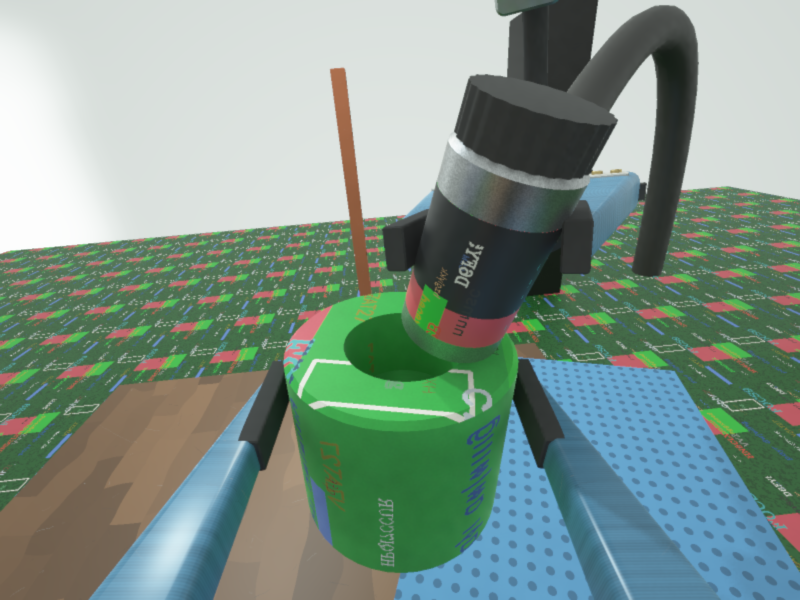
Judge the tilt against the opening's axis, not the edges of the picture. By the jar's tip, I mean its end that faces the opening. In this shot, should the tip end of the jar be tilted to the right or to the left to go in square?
It should be tilted to the right.

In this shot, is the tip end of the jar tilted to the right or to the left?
It's tilted to the left.

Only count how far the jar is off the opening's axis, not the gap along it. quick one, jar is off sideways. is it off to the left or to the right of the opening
to the right

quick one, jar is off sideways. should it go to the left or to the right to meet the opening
to the left

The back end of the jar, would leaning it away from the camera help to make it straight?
Yes

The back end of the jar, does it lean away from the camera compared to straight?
No

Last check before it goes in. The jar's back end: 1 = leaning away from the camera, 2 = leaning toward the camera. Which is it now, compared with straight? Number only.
2
